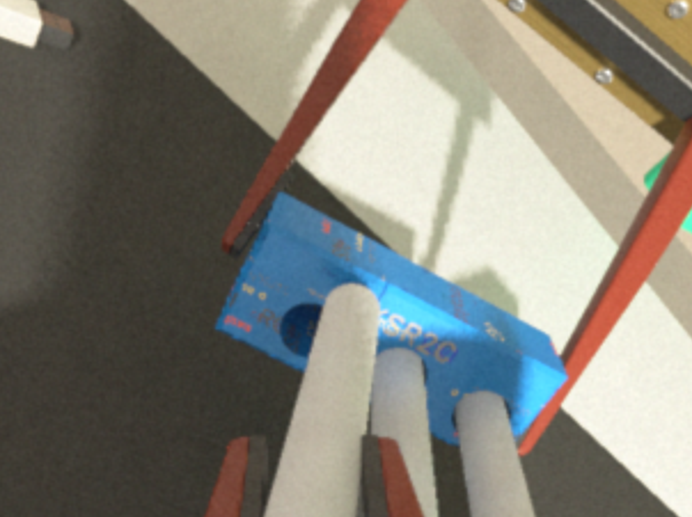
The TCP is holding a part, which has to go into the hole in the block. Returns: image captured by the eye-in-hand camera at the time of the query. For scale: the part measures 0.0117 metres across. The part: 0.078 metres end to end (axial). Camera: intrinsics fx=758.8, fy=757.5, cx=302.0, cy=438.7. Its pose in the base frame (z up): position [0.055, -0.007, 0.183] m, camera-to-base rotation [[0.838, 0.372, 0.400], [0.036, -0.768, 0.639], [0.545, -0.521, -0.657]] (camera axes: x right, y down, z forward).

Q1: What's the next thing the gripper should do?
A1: Tilt the part's back end 3 deg right, pivoting on its tip. Shift the part 8.5 mm left and 10.2 mm to the far side. Then slide it straight in.

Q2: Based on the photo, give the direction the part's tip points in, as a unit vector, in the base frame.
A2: [0.25, 0.95, -0.20]

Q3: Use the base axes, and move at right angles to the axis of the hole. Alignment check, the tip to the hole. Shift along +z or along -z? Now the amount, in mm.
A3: -z, 12.8 mm

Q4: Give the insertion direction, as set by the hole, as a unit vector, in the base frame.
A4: [0.20, 0.96, -0.22]
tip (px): x=352, y=310
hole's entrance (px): x=309, y=331
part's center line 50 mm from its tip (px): x=326, y=439
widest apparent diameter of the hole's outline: 61 px
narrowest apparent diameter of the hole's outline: 55 px
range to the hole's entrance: 17.3 cm
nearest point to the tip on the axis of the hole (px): x=306, y=349
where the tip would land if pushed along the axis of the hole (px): x=353, y=293
